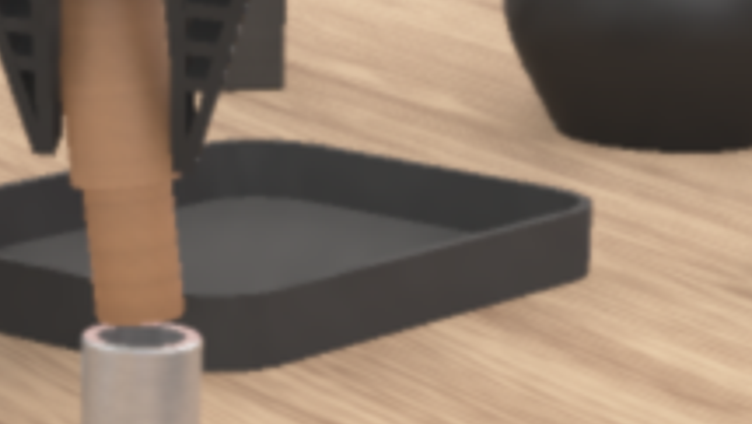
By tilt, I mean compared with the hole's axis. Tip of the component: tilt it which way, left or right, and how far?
7° to the left
